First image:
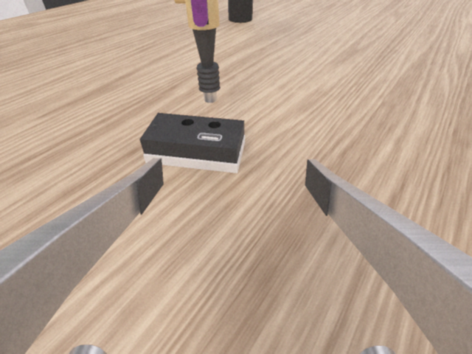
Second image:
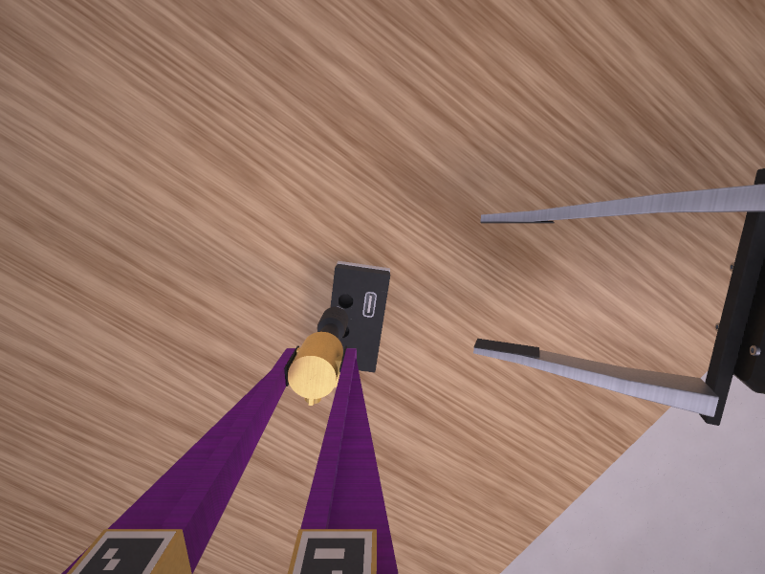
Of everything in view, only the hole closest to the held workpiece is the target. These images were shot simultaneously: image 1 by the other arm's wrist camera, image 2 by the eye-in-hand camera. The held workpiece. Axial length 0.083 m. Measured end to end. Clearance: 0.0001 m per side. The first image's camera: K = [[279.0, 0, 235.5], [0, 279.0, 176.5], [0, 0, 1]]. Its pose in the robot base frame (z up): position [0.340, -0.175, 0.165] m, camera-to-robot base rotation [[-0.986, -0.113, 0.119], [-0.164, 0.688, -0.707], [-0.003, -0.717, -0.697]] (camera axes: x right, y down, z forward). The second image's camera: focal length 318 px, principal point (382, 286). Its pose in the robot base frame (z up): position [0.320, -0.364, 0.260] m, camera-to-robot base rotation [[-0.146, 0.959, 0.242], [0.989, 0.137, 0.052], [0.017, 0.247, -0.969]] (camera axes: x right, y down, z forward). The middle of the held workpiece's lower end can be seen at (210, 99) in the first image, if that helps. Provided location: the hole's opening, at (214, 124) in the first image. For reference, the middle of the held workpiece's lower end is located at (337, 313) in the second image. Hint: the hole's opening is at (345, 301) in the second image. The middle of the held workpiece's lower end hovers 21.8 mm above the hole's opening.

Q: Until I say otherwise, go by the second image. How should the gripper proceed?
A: Move the held workpiece 3 mm to the right and 4 mm nearer to the camera. Then push it straight in.
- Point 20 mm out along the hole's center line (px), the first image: (213, 104)
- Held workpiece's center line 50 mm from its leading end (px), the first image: (204, 35)
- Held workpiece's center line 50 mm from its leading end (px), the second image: (324, 345)
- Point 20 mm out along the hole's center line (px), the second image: (342, 309)
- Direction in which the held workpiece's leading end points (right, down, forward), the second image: [0.00, -0.26, 0.96]
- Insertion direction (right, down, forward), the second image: [-0.02, -0.25, 0.97]
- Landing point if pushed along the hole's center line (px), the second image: (340, 304)
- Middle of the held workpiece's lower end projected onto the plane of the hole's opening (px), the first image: (212, 122)
